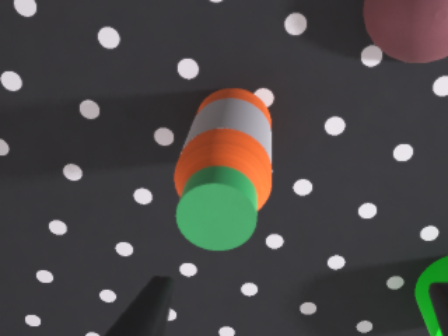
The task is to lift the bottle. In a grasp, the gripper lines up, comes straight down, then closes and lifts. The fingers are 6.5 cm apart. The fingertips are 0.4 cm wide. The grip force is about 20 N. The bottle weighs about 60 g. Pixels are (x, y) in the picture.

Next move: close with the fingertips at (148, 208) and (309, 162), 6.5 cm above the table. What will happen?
It's held firmly, and lifts cleanly.
